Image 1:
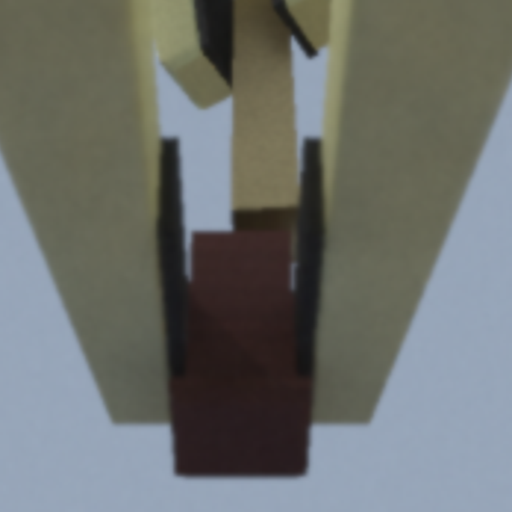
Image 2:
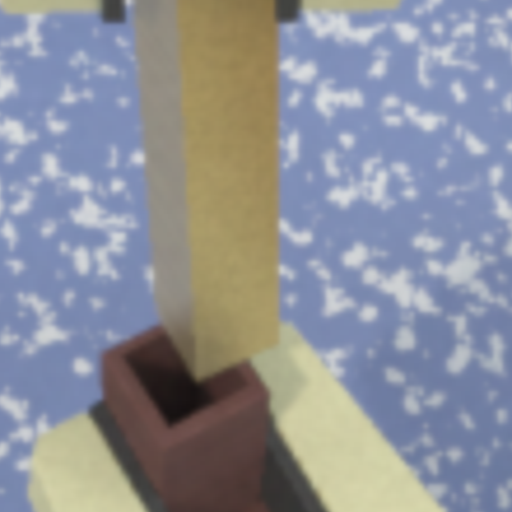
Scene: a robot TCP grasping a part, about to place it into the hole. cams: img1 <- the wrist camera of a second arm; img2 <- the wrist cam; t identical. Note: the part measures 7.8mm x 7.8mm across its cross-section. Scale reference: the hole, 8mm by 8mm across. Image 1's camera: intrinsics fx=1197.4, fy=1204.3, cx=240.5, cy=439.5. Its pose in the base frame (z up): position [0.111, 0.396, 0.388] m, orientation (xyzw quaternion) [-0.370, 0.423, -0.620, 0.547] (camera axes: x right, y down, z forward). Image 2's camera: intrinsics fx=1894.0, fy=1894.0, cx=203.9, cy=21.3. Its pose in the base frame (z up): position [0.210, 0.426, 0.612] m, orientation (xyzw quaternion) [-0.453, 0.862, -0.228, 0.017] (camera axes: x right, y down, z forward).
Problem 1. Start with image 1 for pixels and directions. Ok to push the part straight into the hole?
Not yet. Swing the part's rear end 7° toward the camera, pivoting on its tip. Turn it 4° counterclockwise, as seen from its rear end. Shift the part 3.0 mm left. Then push it straight in.

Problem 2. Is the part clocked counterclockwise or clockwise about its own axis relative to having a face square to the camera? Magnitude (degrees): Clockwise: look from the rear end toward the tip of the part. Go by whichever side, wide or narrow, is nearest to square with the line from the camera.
Clockwise, 2°

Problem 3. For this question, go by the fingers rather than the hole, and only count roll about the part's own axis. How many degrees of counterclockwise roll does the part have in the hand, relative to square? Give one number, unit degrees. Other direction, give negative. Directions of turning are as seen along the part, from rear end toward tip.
+26
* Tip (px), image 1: (267, 237)
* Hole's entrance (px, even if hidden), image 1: (241, 264)
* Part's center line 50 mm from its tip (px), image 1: (263, 32)
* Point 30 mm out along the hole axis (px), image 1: (241, 99)
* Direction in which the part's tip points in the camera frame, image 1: [0.00, 0.70, -0.71]
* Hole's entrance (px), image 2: (185, 370)
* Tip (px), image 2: (217, 328)
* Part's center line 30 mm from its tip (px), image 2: (207, 81)
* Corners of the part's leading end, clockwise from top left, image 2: (155, 312), (237, 278), (280, 344), (196, 380)
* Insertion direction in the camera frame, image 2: [-0.03, 0.63, 0.77]
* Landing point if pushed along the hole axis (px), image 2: (215, 355)
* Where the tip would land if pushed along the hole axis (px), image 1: (267, 264)

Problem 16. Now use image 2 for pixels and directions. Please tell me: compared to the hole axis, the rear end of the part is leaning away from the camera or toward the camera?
Away

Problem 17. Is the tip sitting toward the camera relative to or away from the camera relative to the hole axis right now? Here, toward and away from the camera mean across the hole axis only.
Away

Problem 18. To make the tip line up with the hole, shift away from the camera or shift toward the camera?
Toward
